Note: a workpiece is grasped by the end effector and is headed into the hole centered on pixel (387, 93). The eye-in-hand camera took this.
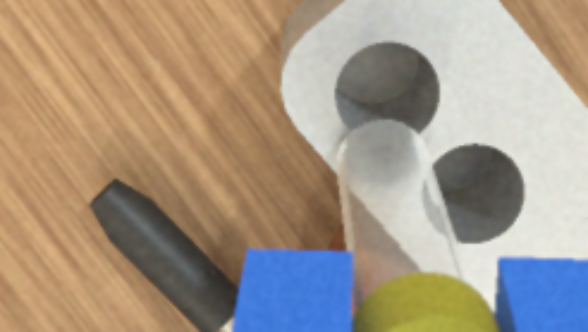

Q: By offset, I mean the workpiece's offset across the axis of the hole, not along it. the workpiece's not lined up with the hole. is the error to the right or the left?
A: to the left
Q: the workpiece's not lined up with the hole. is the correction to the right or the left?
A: to the right
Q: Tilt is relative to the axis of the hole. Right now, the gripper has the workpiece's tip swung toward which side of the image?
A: Right
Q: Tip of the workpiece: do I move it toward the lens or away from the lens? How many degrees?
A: Away from the lens, 6°
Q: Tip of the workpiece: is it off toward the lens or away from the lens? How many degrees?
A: Toward the lens, 6°
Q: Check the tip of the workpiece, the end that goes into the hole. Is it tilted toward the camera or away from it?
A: Toward the camera
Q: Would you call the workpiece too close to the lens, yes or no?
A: No
